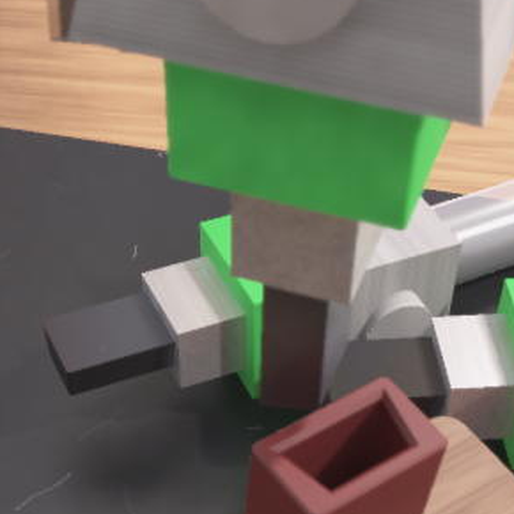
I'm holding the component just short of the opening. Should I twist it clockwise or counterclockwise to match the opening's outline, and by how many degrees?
Clockwise, 35 degrees.

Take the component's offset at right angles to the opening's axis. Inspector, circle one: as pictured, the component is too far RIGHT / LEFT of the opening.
Left

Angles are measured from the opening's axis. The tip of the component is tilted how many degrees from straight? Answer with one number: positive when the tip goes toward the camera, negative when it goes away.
+4°

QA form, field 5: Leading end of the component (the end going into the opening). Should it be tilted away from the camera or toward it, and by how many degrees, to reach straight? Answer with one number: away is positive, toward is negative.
4°

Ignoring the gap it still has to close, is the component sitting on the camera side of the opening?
No

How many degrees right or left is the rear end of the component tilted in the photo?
4° left.

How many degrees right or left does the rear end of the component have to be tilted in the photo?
4° right.
